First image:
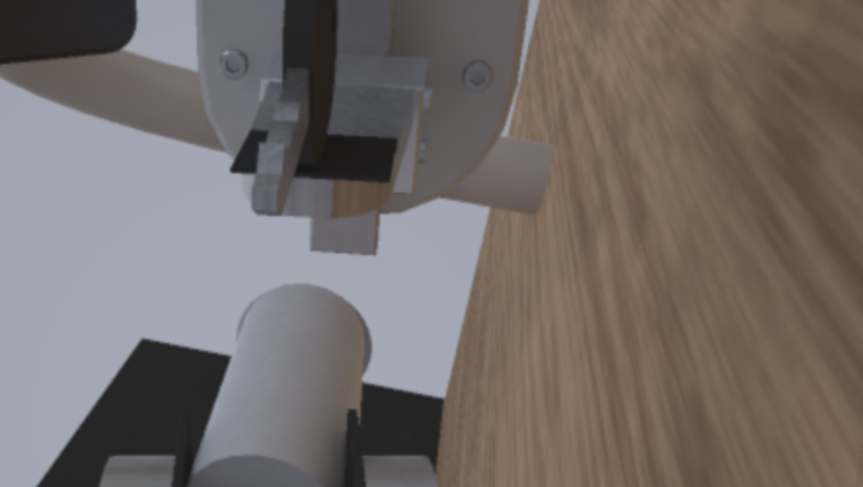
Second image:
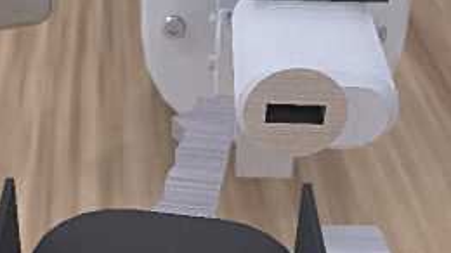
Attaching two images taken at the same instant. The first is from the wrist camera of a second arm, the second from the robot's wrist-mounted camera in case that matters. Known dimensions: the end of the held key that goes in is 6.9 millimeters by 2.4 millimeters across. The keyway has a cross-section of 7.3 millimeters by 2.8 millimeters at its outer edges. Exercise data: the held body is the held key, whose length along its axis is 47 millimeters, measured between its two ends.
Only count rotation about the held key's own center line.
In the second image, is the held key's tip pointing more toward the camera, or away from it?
Away
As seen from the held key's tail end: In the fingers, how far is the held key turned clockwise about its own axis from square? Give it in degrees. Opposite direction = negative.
0
